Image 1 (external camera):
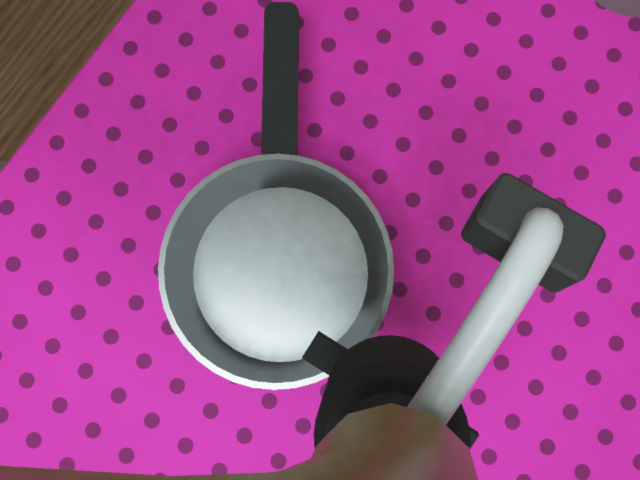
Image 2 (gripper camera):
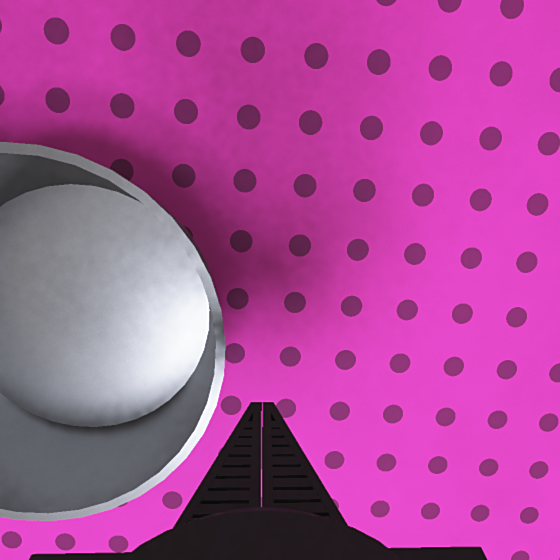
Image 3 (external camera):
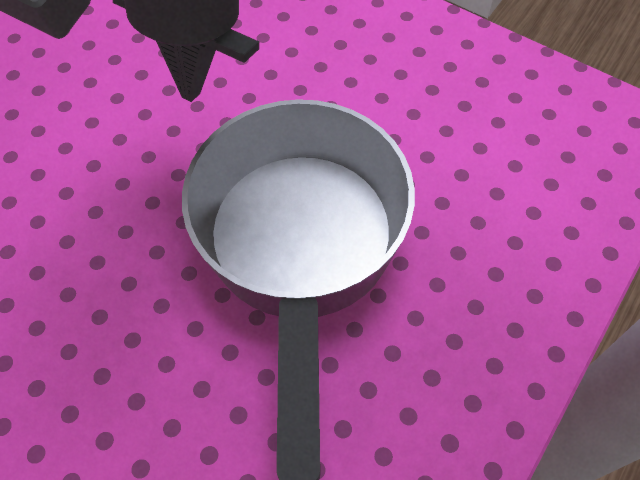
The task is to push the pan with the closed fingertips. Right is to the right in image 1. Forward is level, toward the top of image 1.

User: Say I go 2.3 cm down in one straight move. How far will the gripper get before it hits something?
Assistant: All the way
